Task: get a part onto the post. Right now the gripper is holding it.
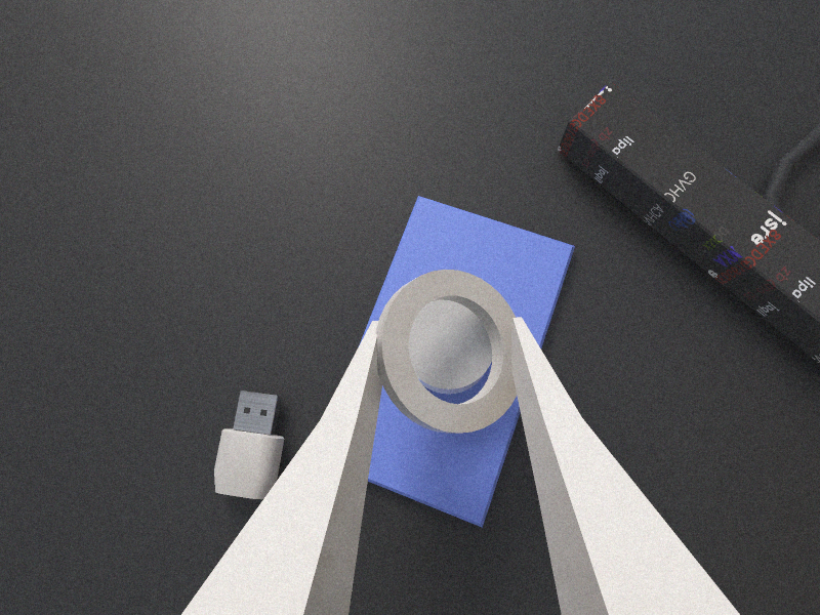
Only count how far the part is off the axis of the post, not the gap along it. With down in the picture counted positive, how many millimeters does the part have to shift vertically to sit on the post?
-4 mm
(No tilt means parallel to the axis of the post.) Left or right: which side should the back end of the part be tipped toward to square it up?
Left
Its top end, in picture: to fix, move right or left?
left
